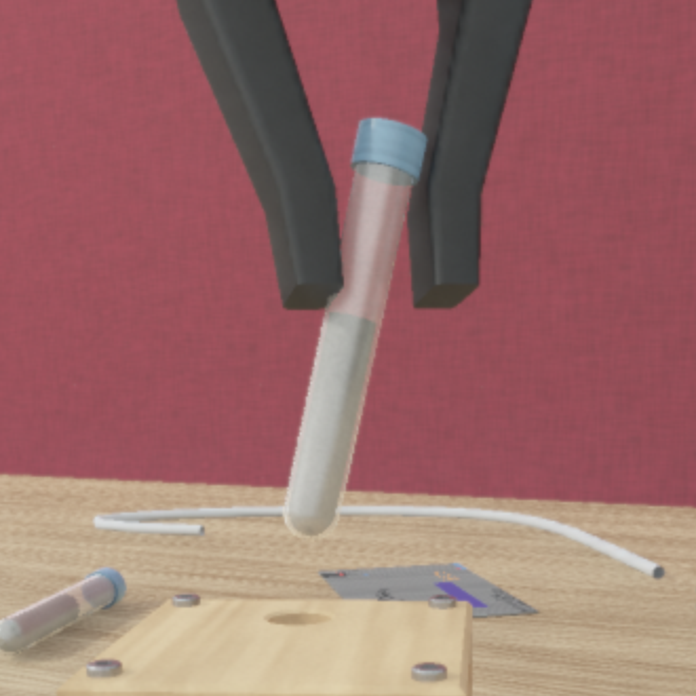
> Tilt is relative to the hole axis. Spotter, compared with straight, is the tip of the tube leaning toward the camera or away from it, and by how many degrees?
Toward the camera, 6.5°
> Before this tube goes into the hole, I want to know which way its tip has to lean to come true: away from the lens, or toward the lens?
Away from the lens
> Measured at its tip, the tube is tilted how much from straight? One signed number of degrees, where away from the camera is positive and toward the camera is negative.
-6.5°
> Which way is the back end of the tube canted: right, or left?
It's canted right.
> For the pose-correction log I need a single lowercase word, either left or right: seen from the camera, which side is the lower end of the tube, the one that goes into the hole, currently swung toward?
left
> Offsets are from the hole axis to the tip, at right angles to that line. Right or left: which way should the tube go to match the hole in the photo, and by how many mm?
Left, 1.6 mm
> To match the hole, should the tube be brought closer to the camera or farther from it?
Closer
